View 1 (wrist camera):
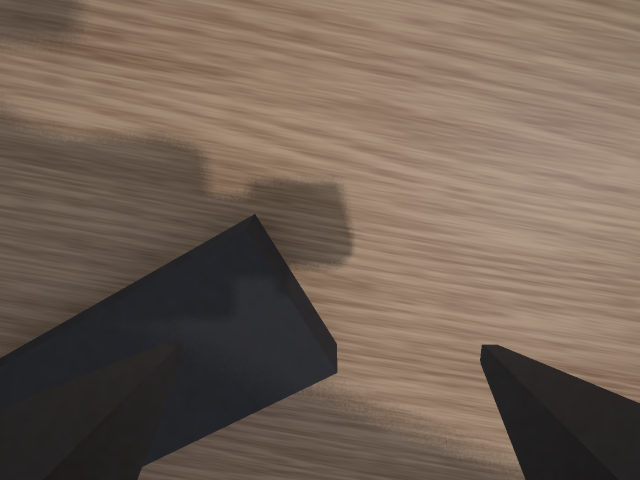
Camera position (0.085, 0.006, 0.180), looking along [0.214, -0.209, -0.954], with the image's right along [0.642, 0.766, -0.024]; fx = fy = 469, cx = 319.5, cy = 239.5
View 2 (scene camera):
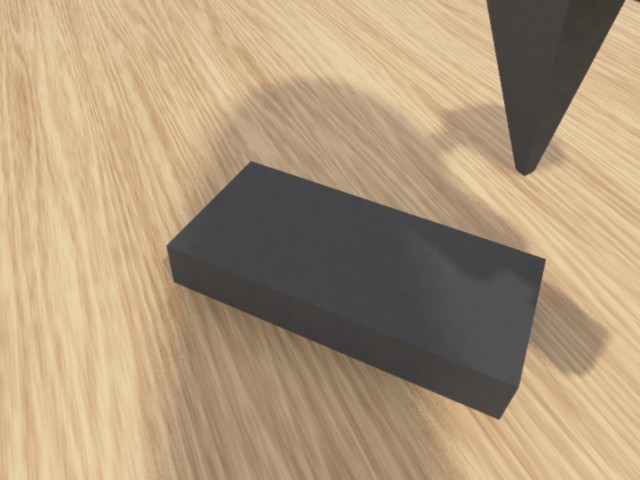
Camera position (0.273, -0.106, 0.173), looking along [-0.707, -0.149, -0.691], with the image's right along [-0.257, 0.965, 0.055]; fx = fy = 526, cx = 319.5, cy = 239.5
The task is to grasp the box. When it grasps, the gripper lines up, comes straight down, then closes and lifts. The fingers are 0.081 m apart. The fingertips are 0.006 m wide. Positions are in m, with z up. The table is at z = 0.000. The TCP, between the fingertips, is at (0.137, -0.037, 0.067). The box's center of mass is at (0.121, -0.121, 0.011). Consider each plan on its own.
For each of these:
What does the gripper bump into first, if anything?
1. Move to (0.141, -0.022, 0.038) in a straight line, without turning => Nothing
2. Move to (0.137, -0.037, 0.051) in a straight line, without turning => Nothing
